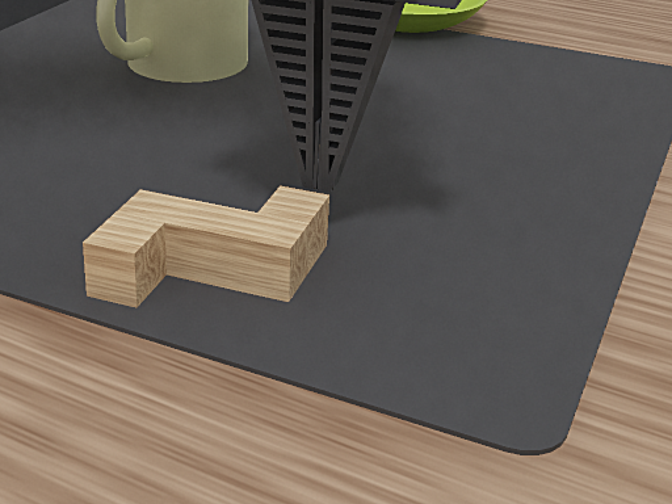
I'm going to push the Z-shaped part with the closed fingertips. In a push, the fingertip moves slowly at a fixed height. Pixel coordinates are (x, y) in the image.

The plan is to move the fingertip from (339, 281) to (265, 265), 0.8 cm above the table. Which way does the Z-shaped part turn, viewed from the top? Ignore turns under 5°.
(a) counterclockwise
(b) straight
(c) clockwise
b

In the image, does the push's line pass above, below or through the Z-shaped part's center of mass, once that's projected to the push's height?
Through it

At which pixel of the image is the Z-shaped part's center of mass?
(211, 243)

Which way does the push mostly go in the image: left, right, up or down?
left
